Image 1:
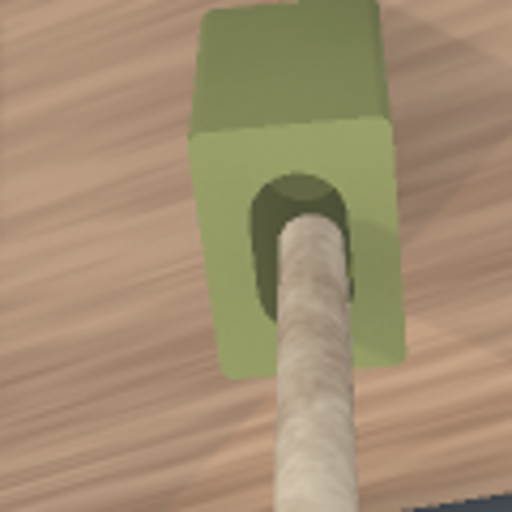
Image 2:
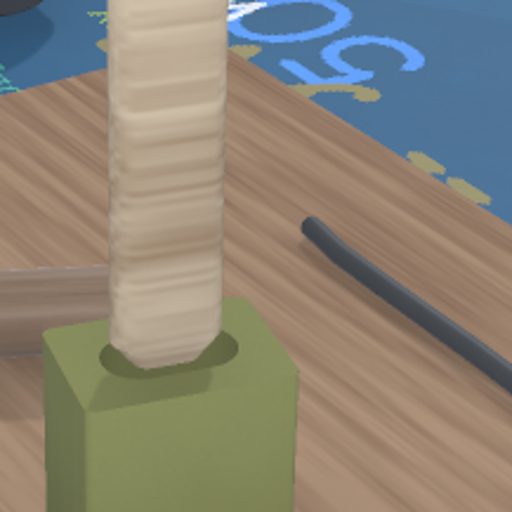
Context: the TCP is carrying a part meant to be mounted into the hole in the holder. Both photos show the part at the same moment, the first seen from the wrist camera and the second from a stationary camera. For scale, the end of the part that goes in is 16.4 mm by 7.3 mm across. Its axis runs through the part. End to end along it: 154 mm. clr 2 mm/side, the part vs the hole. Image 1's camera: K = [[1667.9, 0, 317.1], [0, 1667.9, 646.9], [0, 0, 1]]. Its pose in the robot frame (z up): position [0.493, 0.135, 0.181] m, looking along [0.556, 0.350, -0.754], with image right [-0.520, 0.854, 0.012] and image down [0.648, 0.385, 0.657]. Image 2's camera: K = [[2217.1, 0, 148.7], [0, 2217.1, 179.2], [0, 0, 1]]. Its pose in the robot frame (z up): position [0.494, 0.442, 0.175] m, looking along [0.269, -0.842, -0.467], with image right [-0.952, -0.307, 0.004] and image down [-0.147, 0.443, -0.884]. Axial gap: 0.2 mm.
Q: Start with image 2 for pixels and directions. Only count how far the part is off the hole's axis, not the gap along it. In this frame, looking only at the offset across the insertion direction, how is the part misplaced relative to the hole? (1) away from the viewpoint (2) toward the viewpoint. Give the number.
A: 2

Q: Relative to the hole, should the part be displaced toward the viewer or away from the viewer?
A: Away from the viewer

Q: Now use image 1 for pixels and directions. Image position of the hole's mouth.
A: (302, 255)

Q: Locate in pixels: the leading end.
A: (314, 263)

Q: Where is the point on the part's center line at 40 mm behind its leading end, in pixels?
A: (317, 458)

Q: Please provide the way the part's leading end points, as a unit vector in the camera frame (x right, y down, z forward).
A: [-0.01, -0.66, 0.75]

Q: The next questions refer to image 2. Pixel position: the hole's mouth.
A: (169, 352)

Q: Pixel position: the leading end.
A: (165, 357)

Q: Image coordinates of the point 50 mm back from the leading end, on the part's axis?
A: (167, 36)

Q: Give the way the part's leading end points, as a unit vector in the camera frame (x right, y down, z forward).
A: [0.00, 0.89, 0.46]

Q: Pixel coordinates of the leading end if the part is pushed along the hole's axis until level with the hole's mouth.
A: (165, 358)

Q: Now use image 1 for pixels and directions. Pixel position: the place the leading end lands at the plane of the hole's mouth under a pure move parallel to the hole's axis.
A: (314, 262)

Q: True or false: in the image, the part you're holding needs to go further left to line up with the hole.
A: True
